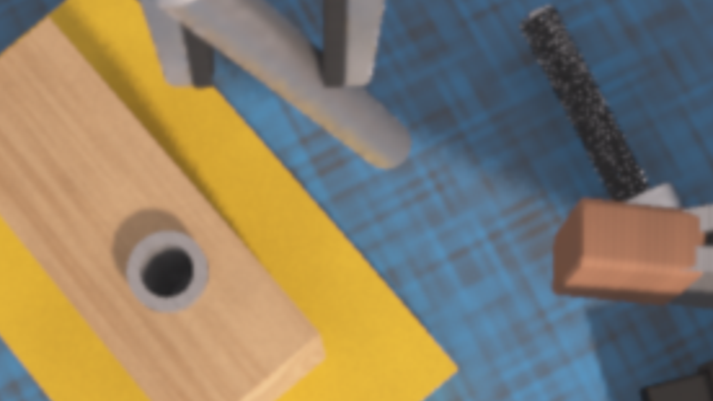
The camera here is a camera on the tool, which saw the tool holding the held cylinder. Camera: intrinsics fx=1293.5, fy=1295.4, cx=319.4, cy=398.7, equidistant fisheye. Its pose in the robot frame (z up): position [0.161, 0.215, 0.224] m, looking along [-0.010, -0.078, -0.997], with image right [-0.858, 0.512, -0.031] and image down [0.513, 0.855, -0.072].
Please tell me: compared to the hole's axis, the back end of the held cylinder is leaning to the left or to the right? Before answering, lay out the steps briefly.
Leading end at x=389, y=146
50 mm back along its center line: x=241, y=23
If it were straight, that would be at x=399, y=10
The difference has a component of 159.4 px to the left
At about 10.23 px/mm, that's 159.4 / 10.23 = 15.6 mm
Its back end leans asin(15.6 / 50) = 18° that way, so its leading end points to the right
Final answer: Left

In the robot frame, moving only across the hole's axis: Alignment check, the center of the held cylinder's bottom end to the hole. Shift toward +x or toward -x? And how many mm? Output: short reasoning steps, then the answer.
Move to the right ≈ -31.8 mm, along [-0.86, 0.51, 0.00]
Move toward the bottom of the picture ≈ 14.3 mm, along [0.51, 0.86, 0.00]
x: -31.8 × -0.86 + 14.3 × 0.51 = 34.6 mm
Final answer: +x, 34.6 mm

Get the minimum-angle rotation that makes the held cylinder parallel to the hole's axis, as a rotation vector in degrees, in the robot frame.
[-9, -16, 0]

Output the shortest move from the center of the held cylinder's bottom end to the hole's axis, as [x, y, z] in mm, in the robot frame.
[34.7, -4.0, 0.0]

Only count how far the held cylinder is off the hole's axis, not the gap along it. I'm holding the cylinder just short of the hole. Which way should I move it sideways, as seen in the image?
Left.

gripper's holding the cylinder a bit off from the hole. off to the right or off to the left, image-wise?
to the right

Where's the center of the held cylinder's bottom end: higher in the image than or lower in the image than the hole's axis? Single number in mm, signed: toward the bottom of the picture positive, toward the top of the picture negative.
-14.3

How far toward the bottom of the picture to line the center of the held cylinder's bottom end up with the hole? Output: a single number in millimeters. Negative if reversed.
14.3

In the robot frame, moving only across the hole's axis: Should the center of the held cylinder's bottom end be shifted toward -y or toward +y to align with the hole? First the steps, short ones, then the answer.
Move to the right ≈ -31.8 mm, along [-0.86, 0.51, 0.00]
Move toward the bottom of the picture ≈ 14.3 mm, along [0.51, 0.86, 0.00]
y: -31.8 × 0.51 + 14.3 × 0.86 = -3.9 mm
Final answer: -y
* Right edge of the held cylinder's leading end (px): x=406, y=144
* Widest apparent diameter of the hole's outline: 55 px
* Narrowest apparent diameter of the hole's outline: 53 px
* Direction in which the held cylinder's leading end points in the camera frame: [0.34, 0.06, 0.94]

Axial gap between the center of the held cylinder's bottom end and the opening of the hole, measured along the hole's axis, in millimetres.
Can't tell exactly from nearly end-on: roughly 8 to 28 mm. A side view would help.
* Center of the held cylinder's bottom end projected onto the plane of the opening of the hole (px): x=387, y=171
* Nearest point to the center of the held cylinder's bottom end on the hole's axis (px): x=151, y=252
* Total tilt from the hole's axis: 18 degrees
